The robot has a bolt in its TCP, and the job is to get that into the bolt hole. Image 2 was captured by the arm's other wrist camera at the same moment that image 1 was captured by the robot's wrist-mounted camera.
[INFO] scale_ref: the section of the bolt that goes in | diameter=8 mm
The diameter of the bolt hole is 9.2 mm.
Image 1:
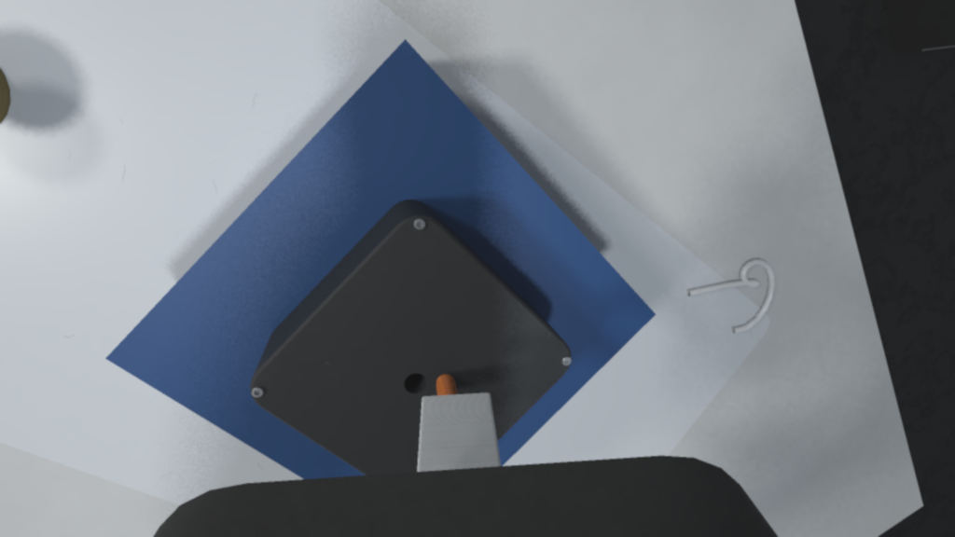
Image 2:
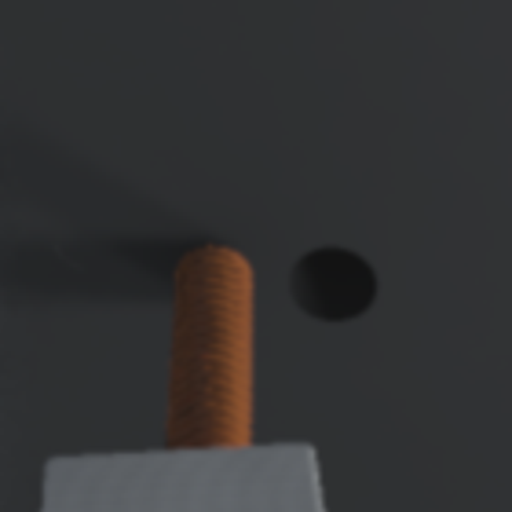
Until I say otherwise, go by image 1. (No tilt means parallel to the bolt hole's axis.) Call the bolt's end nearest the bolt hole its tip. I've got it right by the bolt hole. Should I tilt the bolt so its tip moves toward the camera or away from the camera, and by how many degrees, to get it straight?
Tip toward the camera, 5°

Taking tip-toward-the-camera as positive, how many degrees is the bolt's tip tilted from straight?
-5 degrees

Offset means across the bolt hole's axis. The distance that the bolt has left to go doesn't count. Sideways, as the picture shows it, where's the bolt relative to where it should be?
Too far right

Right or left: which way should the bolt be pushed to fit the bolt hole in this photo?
It should be pushed to the left.

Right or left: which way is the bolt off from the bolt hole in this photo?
It's off to the right.

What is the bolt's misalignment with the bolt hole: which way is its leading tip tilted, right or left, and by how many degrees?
Right, 4 degrees

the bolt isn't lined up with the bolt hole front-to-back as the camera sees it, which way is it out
back, away from the camera
